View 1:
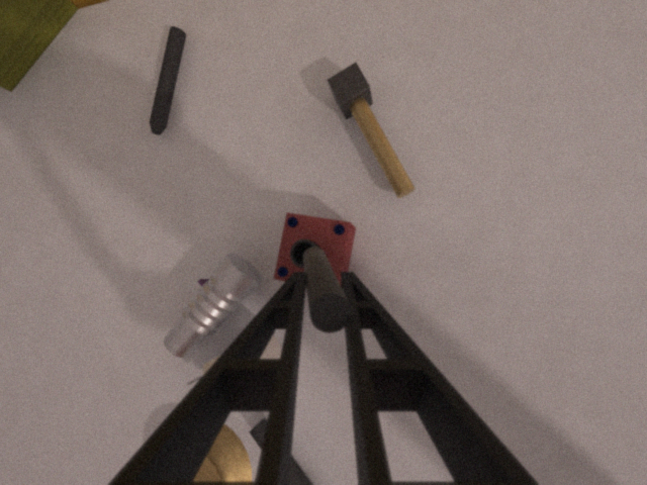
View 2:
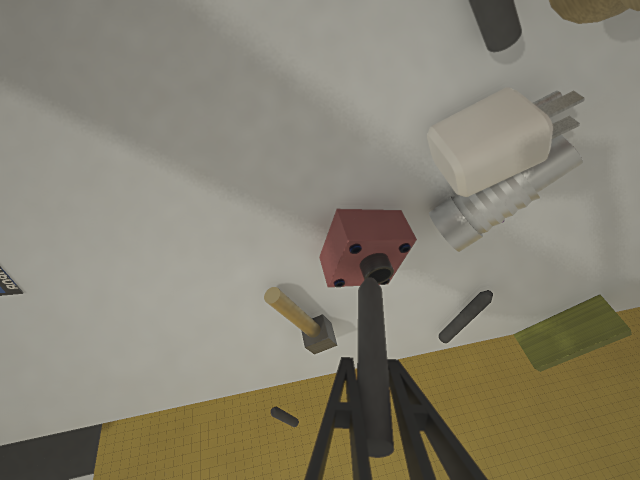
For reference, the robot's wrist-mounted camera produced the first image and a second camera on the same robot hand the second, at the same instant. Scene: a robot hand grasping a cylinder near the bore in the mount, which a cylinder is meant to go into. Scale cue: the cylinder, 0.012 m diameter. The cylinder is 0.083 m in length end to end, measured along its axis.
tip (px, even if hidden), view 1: (313,255)
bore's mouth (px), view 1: (303,253)
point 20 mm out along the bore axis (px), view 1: (291,250)
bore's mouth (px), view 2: (379,276)
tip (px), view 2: (369,281)
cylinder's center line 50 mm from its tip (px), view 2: (372,362)
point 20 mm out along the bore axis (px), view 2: (392,308)
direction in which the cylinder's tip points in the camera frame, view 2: [0.10, -0.54, 0.83]
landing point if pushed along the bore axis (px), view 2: (367,276)
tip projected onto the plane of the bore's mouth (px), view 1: (315,256)

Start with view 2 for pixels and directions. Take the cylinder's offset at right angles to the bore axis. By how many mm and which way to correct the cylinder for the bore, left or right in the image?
5.8 mm right

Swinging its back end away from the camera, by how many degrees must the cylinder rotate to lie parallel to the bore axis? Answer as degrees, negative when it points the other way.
22

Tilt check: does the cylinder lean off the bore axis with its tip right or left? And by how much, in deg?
right, 12°

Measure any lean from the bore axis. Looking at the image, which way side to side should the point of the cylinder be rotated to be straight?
Left

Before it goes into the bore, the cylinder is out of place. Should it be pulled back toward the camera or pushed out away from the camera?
Pushed out

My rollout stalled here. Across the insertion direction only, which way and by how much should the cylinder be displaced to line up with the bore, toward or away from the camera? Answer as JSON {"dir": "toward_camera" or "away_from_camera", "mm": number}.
{"dir": "away_from_camera", "mm": 3.9}
